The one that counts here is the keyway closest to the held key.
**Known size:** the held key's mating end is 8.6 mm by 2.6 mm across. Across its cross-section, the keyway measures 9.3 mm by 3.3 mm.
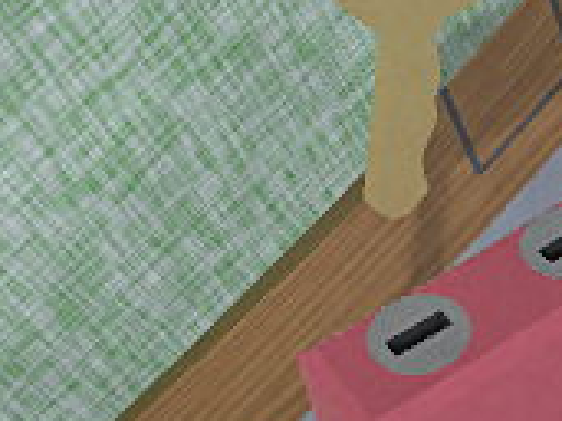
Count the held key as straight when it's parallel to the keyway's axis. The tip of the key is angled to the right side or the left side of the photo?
It is angled to the left side.
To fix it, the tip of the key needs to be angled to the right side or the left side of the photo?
It needs to be angled to the right side.
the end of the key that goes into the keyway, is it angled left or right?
left
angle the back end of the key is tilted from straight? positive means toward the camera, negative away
-2°
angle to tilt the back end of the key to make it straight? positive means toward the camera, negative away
+2°
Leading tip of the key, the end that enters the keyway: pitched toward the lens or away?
Toward the lens
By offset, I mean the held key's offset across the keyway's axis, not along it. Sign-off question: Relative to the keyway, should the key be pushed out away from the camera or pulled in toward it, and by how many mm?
In toward the camera, 1.0 mm
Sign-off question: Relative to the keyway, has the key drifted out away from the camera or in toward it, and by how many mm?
Out away from the camera, 1.0 mm
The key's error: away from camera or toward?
Away from the camera.
